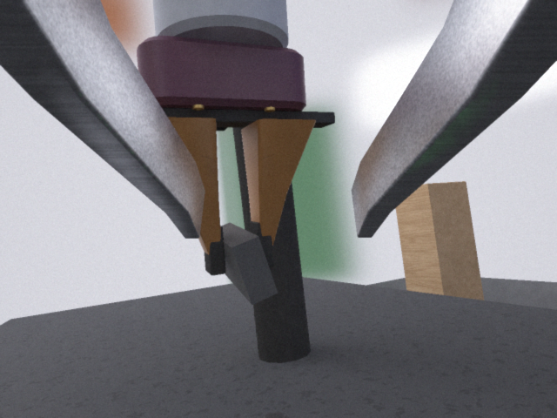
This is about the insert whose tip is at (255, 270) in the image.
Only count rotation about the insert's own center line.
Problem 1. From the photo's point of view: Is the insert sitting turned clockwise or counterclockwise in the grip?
counterclockwise

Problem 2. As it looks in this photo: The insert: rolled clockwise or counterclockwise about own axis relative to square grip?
counterclockwise

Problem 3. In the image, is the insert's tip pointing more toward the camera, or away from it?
toward
